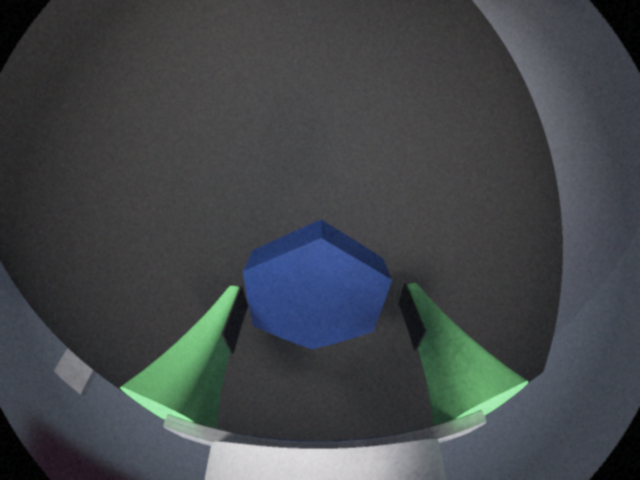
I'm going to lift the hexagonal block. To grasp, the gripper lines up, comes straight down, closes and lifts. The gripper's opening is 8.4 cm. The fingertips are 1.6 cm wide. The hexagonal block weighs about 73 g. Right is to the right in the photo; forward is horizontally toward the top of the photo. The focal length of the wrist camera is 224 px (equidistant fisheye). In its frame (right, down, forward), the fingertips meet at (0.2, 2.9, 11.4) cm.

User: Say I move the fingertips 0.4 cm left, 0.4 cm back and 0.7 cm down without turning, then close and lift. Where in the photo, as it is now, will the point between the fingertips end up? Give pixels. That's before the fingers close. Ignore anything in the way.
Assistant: (316, 293)

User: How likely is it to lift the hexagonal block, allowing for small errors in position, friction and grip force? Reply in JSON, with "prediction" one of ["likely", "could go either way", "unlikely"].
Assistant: {"prediction": "likely"}

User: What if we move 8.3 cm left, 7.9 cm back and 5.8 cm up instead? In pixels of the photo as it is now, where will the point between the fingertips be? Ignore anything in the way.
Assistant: (202, 424)

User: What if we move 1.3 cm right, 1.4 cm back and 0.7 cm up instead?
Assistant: (346, 323)

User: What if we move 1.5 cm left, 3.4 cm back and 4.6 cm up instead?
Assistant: (293, 403)

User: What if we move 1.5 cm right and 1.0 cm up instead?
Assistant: (354, 310)

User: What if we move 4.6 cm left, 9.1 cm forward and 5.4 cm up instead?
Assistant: (88, 120)
